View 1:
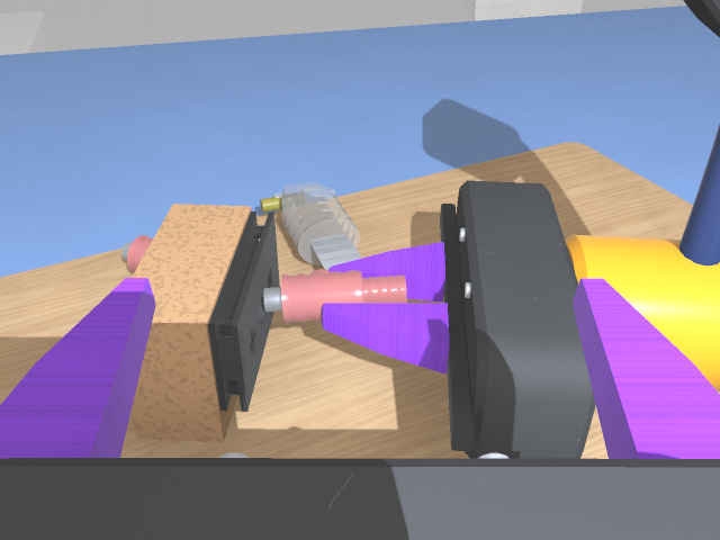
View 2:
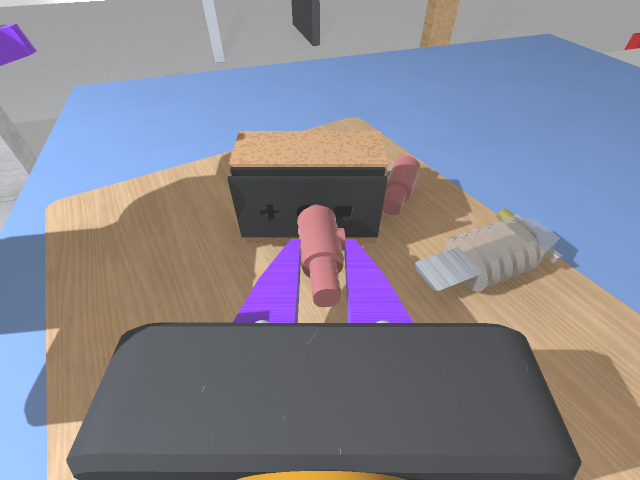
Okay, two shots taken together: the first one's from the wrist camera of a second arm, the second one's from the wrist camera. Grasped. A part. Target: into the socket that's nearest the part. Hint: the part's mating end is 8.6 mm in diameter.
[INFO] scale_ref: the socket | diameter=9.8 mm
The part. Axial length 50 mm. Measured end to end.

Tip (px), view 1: (265, 300)
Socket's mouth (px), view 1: (261, 310)
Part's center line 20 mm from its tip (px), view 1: (321, 296)
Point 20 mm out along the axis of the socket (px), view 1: (318, 312)
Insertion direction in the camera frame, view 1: [-1.00, -0.04, 0.05]
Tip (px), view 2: (315, 211)
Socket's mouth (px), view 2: (306, 212)
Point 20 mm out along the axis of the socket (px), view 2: (305, 244)
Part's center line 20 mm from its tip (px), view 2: (319, 240)
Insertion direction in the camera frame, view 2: [0.00, -0.71, 0.70]
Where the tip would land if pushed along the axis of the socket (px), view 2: (315, 210)
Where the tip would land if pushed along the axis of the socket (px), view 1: (263, 299)

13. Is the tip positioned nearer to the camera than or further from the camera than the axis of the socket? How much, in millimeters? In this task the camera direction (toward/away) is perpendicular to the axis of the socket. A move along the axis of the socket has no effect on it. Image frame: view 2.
1.6 mm nearer

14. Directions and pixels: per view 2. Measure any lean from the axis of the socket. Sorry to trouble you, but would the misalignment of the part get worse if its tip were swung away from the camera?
Yes

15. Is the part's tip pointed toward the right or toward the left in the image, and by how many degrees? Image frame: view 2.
Toward the left, 5°

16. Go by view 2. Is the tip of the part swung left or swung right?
It's swung left.

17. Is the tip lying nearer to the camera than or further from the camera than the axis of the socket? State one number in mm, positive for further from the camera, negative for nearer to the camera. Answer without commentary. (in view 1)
2.5

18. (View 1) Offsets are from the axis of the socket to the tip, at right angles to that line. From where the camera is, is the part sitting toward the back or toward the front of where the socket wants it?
back
